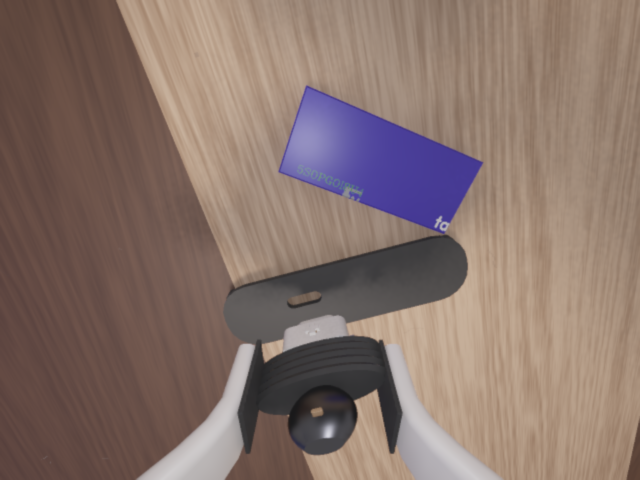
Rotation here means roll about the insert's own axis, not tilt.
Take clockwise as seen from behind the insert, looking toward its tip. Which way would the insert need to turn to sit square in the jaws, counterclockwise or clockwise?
Clockwise

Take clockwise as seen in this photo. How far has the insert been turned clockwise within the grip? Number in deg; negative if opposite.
-15
